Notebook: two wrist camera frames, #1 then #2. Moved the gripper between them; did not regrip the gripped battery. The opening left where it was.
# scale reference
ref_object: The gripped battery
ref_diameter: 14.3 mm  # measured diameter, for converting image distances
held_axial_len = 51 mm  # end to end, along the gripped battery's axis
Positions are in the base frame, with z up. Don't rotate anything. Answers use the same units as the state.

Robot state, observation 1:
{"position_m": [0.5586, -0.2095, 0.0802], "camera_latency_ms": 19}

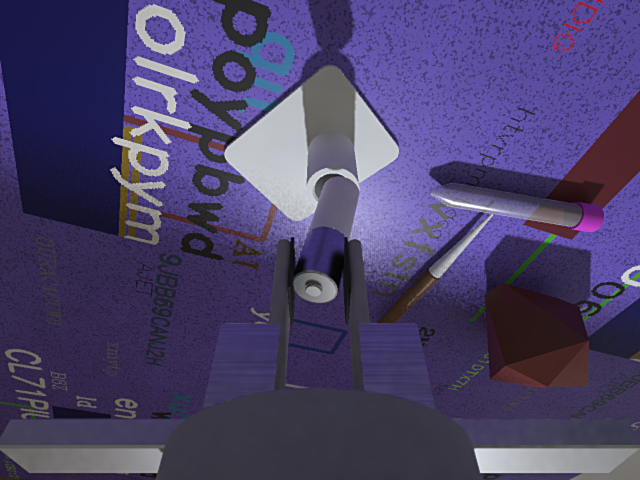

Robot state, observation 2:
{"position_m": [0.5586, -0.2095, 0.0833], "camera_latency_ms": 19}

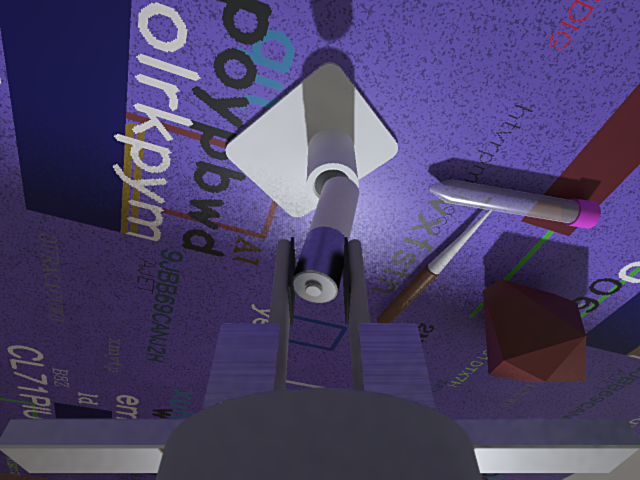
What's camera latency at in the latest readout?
19 ms

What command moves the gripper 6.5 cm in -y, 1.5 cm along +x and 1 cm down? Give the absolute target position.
[0.5736, -0.2745, 0.0733]

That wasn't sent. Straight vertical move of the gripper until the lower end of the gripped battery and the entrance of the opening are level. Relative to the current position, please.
[0.0000, 0.0000, -0.0132]
